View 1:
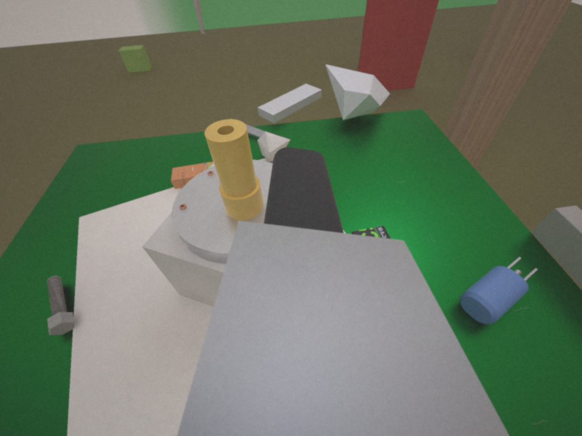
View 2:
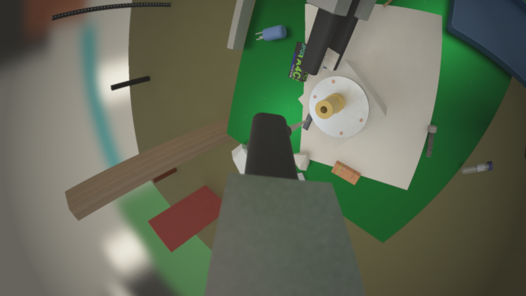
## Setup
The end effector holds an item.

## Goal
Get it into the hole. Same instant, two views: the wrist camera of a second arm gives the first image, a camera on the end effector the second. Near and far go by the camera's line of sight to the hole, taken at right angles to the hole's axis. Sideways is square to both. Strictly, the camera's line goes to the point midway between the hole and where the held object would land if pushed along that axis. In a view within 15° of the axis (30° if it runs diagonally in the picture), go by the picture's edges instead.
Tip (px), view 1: (203, 33)
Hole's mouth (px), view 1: (225, 130)
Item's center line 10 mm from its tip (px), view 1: (196, 3)
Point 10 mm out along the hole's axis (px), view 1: (221, 112)
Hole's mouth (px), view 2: (323, 109)
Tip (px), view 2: (307, 119)
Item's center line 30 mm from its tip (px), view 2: (292, 128)
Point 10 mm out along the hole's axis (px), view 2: (320, 111)
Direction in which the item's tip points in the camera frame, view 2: [0.62, -0.36, 0.70]
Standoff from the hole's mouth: 43.7 mm
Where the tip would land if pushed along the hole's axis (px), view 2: (322, 110)
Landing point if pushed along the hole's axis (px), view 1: (226, 128)
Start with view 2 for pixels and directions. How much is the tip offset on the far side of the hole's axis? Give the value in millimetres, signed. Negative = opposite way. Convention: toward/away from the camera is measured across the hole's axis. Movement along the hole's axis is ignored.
1.5
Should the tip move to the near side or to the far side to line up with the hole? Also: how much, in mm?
Near side, 1.5 mm
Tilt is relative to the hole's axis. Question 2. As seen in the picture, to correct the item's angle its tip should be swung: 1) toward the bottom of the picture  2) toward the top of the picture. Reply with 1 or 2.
2
